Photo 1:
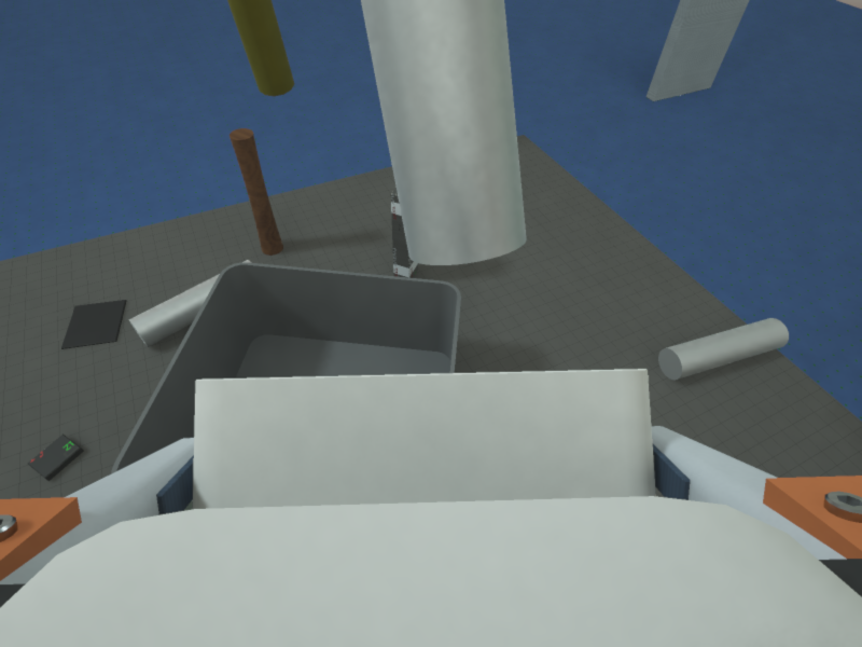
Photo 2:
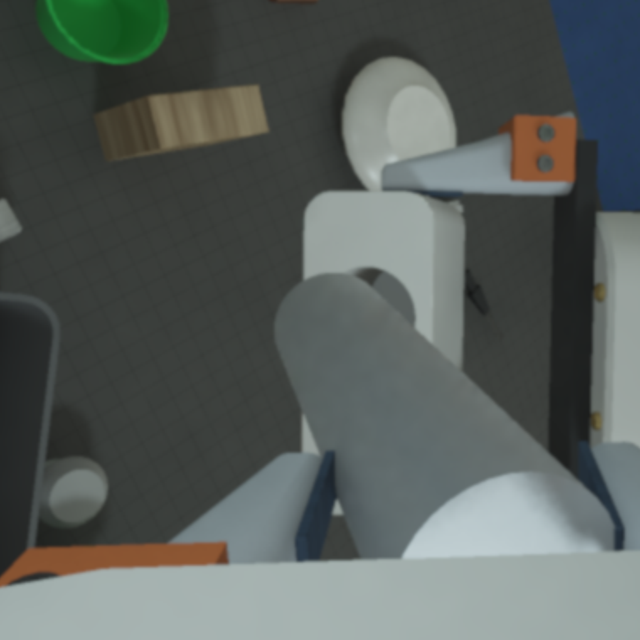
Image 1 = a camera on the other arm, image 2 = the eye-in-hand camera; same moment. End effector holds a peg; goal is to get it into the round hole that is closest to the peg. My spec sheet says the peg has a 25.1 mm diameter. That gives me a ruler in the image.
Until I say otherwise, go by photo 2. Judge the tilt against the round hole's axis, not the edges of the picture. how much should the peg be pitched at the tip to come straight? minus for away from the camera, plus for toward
+25°
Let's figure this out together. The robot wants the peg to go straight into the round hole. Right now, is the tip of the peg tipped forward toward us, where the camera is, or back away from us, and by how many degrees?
Back away from us, 25 degrees.
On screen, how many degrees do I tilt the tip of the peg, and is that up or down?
17°, down
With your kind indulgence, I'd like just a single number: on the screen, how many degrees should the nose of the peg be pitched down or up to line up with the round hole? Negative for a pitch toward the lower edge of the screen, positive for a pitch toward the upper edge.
-17°
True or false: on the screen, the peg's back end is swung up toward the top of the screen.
False
